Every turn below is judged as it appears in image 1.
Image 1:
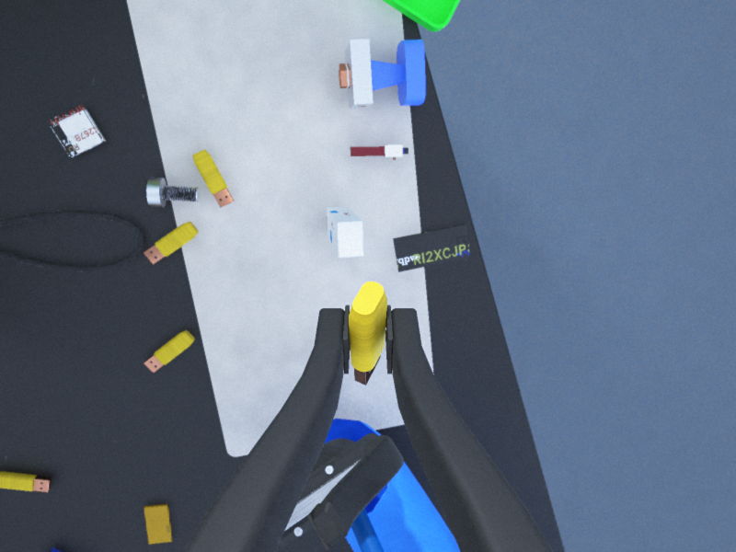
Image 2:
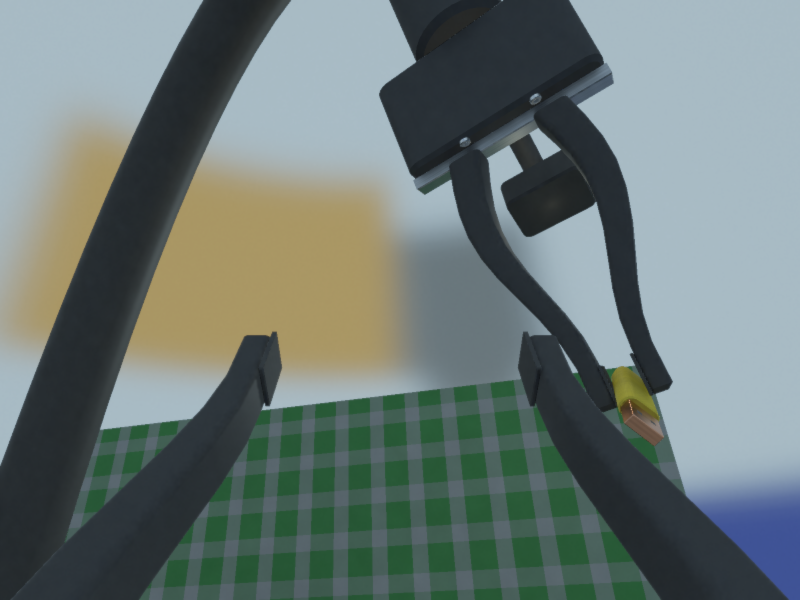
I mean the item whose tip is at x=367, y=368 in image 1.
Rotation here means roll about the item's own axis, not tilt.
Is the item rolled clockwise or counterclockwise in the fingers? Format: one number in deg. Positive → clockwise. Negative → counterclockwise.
26
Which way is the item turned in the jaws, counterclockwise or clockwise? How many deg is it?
26° clockwise
